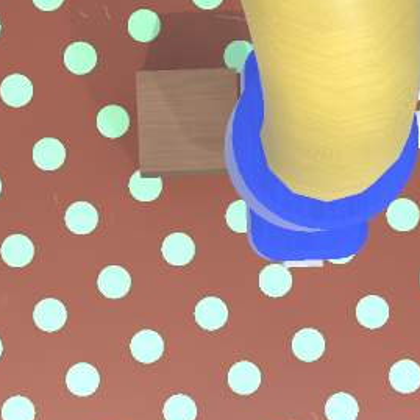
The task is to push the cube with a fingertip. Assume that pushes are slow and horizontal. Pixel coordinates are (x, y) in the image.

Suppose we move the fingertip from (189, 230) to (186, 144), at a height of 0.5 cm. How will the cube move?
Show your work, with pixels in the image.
In the image, it goes mostly up.
The center of mass is at (186, 125). Projected to the push's height, it's at (185, 129).
The push's line passes through the center of mass.
Pushing up, through the center of mass, slides it with almost no turn.
Answer: It slides along with almost no turn.
